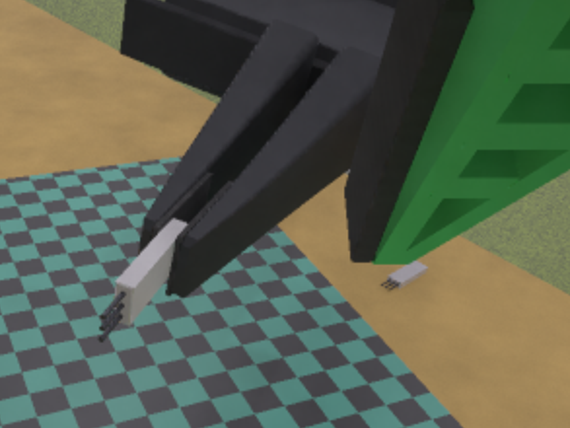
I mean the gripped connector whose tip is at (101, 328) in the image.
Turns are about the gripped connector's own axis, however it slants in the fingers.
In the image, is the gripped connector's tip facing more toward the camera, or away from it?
toward
